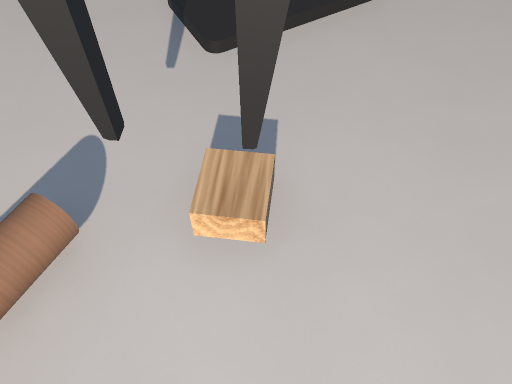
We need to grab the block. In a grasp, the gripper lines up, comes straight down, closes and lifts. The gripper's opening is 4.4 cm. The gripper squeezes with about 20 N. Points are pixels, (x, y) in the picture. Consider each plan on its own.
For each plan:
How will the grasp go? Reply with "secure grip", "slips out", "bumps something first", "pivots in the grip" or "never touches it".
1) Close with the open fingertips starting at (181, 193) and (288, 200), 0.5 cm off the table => secure grip
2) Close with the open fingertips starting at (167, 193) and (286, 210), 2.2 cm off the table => never touches it
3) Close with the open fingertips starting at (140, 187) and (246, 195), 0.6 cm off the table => bumps something first
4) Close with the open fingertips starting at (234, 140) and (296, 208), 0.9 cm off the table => slips out
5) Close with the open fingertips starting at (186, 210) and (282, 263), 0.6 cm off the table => slips out
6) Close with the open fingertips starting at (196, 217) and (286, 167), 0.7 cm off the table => bumps something first
